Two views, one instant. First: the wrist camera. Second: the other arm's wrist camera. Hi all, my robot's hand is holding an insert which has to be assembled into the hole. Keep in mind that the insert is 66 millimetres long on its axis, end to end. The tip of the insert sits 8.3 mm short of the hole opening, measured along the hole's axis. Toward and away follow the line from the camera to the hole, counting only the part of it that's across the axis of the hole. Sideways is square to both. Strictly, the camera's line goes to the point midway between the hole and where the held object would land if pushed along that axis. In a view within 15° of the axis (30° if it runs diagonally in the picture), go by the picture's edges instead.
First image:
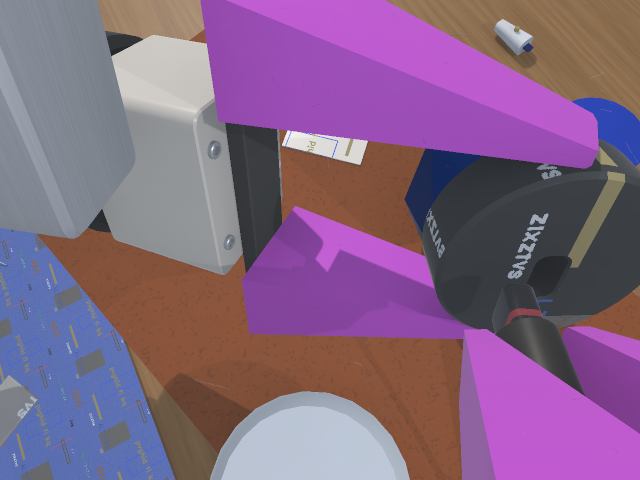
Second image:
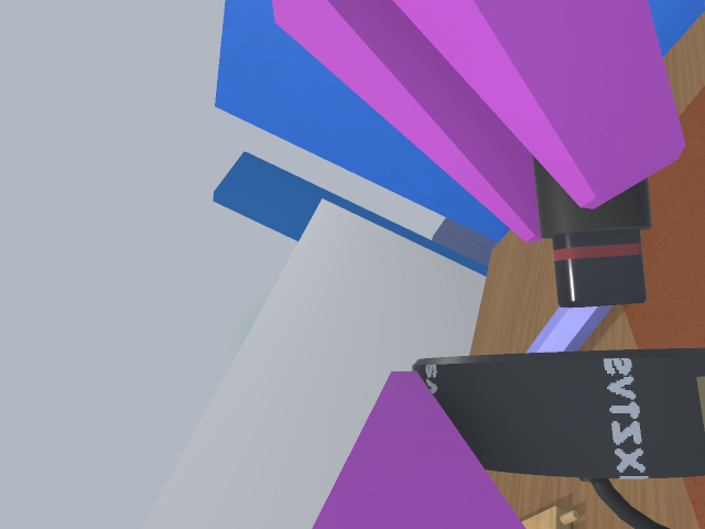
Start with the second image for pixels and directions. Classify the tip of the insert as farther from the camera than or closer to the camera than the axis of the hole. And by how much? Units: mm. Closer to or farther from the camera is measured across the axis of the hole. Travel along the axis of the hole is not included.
11.0 mm closer

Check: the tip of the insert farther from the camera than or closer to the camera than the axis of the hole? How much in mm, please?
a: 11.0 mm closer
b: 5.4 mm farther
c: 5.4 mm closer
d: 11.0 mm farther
a

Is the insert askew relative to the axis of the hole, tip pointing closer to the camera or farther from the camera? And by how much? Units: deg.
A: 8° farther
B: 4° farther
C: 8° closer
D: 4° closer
A

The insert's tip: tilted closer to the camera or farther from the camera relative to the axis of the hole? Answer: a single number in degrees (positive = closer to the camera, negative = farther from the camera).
-8

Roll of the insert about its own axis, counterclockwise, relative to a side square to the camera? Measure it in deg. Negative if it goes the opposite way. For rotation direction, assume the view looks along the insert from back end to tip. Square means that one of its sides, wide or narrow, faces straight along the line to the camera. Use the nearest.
30

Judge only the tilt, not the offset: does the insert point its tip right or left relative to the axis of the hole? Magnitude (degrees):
1° left
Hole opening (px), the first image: [545, 278]
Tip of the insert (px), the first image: [511, 303]
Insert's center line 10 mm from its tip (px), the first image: [520, 335]
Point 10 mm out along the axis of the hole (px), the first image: [562, 309]
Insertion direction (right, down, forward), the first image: [-0.03, -0.68, 0.73]
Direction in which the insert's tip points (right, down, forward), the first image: [0.11, -0.64, 0.76]
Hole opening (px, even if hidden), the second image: [577, 354]
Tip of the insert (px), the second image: [601, 304]
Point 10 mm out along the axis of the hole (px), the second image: [571, 303]
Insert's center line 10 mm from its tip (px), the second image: [596, 248]
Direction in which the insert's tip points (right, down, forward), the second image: [0.07, 1.00, -0.05]
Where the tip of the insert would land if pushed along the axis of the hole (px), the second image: [607, 352]
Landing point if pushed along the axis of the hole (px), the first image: [500, 278]
